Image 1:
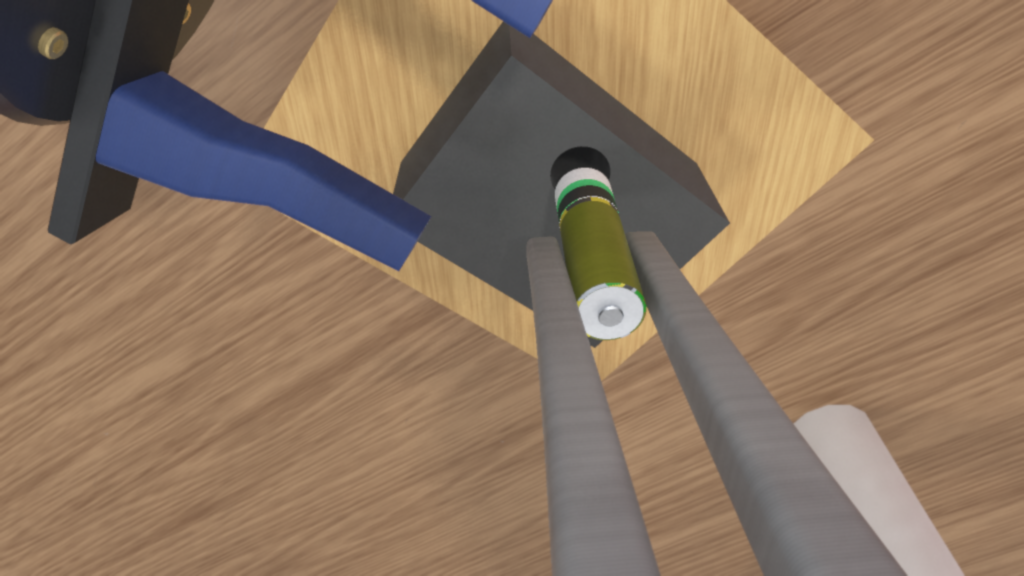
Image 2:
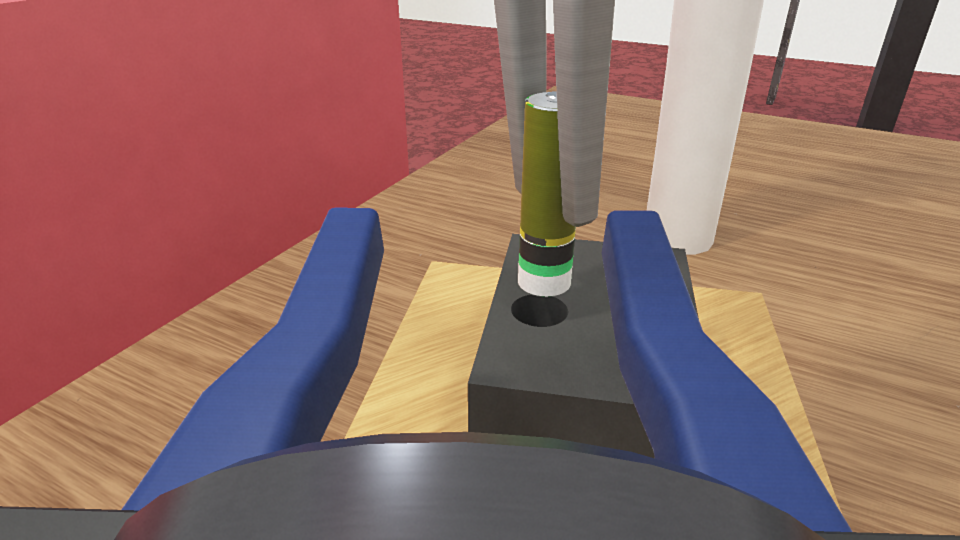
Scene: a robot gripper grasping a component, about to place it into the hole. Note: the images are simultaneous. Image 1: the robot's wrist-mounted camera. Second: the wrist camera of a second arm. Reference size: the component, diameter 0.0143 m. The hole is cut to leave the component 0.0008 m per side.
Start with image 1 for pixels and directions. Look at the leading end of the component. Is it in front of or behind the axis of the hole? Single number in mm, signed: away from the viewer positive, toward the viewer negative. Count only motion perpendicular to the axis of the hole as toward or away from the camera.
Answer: 0.7
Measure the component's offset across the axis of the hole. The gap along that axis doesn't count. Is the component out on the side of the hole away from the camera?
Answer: Yes
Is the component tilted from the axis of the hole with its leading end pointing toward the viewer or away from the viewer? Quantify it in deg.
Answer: 0°
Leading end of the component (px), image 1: (582, 192)
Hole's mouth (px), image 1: (580, 174)
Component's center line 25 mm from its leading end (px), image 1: (594, 245)
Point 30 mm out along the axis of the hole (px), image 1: (594, 233)
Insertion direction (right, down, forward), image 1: [-0.02, -0.59, 0.81]
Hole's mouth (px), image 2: (539, 309)
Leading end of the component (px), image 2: (544, 282)
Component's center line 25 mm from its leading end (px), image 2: (549, 198)
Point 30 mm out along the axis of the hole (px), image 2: (545, 212)
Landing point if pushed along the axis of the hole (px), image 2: (542, 309)
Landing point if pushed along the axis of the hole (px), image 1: (579, 177)
